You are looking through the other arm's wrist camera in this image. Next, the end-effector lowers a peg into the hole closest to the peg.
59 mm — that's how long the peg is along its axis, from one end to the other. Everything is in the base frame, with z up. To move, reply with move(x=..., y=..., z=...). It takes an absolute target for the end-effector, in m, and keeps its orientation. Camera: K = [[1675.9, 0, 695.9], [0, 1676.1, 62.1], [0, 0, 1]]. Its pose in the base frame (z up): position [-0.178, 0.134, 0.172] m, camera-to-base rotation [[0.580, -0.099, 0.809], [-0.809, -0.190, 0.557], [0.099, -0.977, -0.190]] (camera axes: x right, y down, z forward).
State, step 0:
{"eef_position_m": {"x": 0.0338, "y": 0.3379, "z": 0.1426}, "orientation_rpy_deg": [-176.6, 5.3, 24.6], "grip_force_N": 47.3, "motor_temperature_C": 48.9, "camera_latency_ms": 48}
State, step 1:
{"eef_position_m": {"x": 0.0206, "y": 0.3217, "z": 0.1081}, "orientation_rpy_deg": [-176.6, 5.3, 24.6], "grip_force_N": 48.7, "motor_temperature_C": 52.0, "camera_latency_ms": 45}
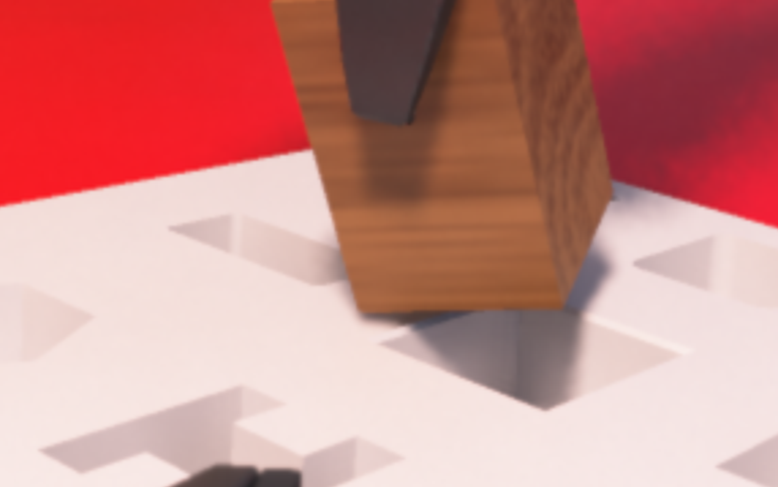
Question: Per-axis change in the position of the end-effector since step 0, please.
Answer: {"x": -0.0132, "y": -0.0162, "z": -0.0345}

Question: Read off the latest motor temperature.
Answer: 52.0 C
